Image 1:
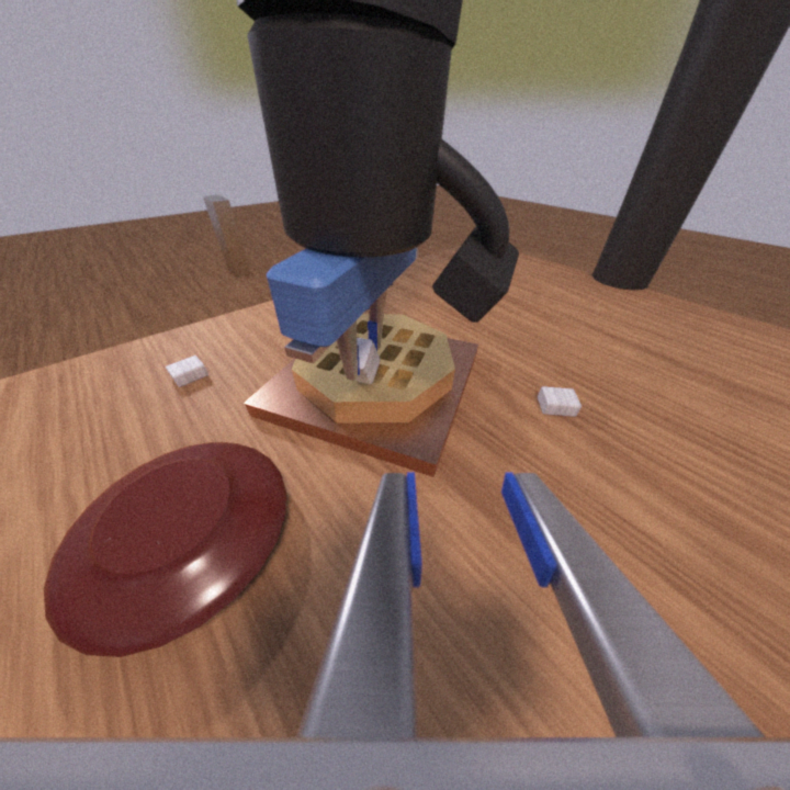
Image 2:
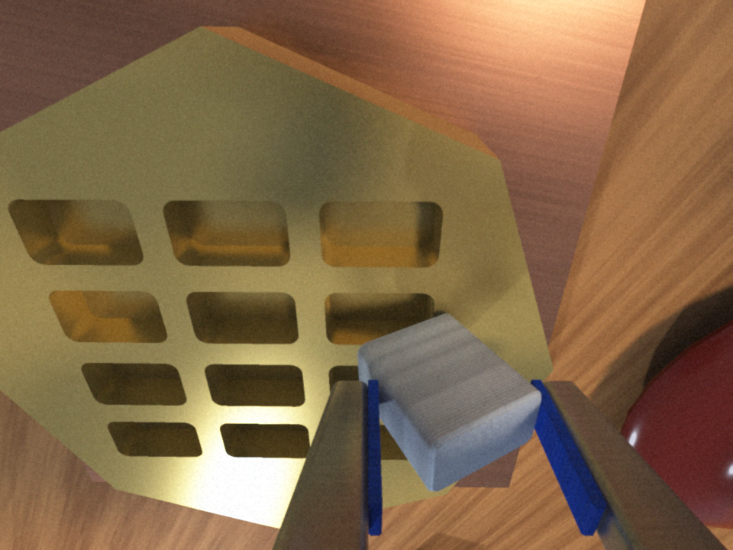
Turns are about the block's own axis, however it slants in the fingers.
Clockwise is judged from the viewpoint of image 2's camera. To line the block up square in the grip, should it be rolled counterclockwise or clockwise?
Clockwise

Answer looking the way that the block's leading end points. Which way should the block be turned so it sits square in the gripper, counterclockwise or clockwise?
Clockwise
